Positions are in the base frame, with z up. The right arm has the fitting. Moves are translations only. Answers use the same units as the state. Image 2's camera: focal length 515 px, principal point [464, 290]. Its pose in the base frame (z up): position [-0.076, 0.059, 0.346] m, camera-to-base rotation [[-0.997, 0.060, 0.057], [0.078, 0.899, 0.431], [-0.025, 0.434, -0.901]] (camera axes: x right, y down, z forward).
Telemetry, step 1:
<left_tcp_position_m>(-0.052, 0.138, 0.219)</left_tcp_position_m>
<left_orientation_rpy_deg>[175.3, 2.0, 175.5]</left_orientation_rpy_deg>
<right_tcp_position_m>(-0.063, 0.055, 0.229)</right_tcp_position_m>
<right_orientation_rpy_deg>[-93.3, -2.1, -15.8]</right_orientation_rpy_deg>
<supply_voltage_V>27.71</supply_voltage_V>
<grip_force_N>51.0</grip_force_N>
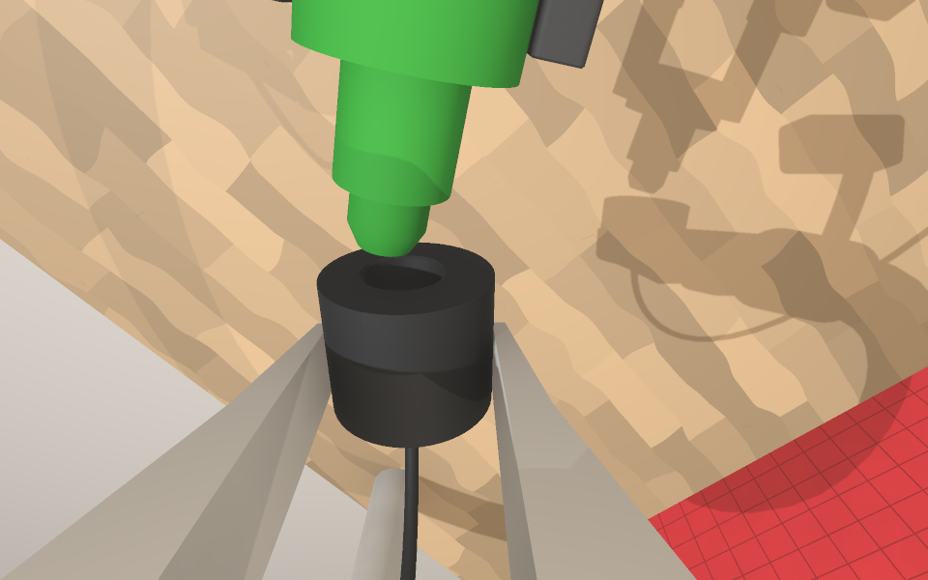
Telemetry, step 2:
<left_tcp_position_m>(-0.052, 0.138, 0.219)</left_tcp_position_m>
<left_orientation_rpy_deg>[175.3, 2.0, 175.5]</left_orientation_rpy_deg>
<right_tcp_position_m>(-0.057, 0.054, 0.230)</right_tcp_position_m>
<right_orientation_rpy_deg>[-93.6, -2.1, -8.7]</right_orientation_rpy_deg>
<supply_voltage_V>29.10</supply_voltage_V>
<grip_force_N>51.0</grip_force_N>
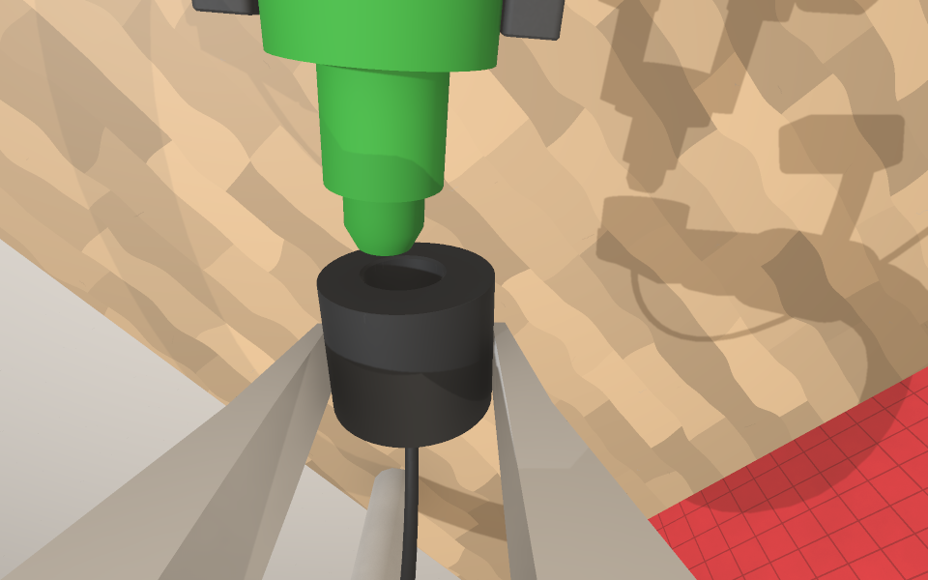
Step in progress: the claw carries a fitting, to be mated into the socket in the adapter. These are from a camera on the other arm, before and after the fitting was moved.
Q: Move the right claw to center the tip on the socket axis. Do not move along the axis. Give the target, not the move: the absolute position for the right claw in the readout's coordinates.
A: (-0.061, 0.054, 0.228)

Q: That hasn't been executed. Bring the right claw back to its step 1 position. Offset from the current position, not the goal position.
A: (-0.006, 0.001, -0.001)
